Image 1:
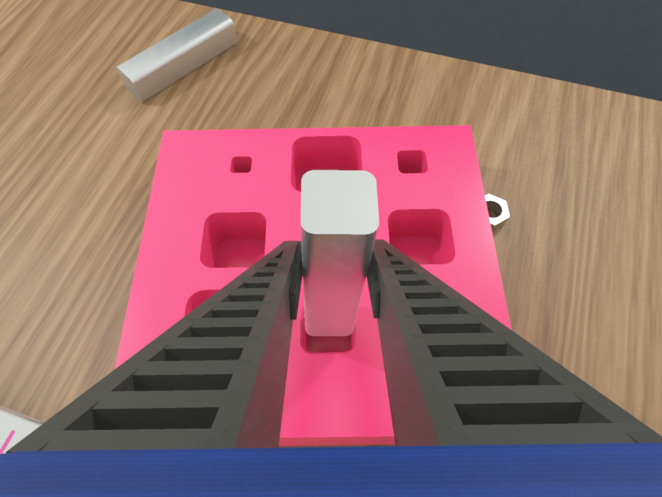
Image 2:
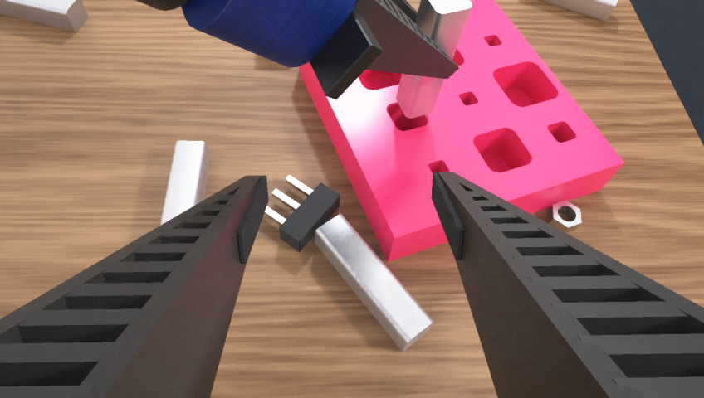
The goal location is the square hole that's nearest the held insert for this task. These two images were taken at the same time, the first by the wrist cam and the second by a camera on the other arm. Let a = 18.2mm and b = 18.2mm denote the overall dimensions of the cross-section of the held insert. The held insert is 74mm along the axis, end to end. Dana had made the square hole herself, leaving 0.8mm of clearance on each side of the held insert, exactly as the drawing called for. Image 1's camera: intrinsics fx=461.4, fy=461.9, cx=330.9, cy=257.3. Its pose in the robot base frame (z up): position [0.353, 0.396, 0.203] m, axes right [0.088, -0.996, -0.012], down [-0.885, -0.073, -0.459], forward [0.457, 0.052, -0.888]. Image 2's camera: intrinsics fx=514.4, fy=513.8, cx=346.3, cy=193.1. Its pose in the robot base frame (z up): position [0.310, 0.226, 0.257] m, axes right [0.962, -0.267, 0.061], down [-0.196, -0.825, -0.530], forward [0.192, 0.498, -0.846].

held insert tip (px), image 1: (329, 313)
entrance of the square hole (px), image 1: (327, 327)
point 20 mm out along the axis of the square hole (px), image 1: (326, 308)
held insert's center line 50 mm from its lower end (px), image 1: (335, 249)
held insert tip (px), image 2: (414, 103)
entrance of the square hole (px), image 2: (408, 114)
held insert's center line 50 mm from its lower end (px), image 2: (435, 37)
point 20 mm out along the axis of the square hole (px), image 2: (413, 90)
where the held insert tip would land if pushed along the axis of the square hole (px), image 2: (412, 114)
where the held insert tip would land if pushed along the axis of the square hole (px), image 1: (329, 321)
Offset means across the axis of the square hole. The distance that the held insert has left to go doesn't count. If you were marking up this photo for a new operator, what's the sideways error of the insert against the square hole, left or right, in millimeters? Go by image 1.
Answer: Right, 0.8 mm
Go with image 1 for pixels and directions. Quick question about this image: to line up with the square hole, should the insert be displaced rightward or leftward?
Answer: It should be displaced leftward.
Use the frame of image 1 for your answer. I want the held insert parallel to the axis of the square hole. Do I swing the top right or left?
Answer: left
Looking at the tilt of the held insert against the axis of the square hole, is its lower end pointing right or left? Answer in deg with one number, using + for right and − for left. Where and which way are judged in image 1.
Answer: -3
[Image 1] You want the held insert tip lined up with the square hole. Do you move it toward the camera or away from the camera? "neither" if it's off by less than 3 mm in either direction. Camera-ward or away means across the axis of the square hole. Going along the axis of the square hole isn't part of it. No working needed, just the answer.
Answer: neither
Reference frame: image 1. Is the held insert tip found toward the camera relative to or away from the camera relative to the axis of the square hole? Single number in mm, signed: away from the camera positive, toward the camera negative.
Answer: 2.3
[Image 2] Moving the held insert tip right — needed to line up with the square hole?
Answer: no
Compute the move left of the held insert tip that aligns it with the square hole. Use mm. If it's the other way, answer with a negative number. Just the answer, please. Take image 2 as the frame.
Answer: 2.3
